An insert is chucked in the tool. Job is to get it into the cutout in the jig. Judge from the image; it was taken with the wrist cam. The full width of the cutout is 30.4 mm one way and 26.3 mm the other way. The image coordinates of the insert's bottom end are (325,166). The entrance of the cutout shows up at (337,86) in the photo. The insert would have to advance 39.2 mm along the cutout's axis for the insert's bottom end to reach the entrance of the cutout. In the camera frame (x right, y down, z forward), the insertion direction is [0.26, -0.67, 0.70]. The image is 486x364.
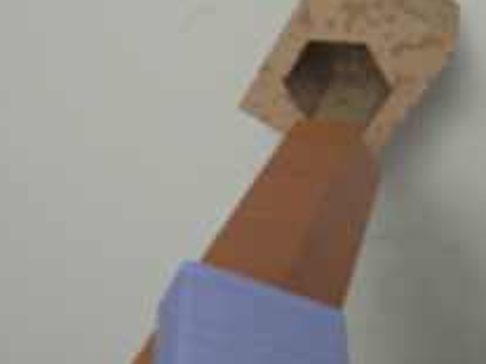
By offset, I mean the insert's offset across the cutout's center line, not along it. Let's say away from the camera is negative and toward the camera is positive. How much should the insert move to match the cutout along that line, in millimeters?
+2 mm

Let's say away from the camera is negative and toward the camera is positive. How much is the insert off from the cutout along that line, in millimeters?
-2 mm

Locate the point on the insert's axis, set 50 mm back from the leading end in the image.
(275,270)

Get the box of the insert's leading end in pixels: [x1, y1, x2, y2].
[278, 123, 373, 209]

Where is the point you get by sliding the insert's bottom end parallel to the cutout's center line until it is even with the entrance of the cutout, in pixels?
(351,100)

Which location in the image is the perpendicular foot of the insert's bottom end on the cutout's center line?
(308,150)

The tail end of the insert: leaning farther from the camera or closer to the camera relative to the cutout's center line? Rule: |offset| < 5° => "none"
Closer

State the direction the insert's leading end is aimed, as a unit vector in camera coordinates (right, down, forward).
[0.25, -0.57, 0.78]

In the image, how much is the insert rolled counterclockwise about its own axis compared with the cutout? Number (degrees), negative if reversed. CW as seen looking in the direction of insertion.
0

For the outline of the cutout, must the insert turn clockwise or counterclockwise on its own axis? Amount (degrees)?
0°

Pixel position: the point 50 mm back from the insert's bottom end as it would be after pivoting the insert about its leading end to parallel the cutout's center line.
(273,301)

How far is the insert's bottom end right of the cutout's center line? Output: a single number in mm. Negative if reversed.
5
